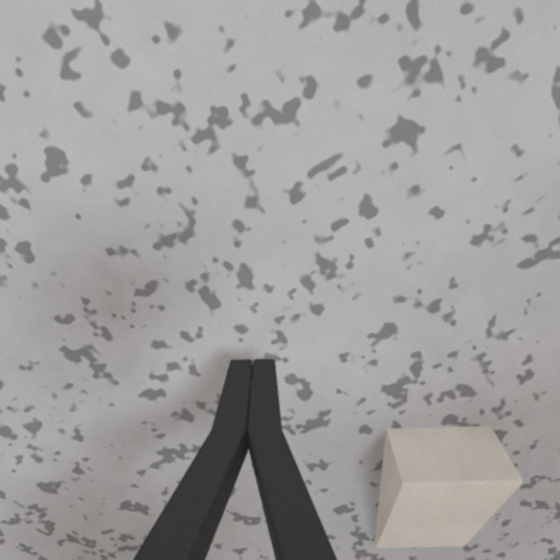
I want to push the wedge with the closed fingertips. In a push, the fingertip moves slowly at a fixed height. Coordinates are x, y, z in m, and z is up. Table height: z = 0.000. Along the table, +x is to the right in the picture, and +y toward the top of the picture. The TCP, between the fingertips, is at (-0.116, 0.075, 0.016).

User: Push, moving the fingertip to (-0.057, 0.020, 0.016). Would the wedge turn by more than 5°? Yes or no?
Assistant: Yes

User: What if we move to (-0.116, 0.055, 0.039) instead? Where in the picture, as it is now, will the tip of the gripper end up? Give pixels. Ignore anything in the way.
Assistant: (250, 485)

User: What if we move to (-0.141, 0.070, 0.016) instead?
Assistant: (172, 385)
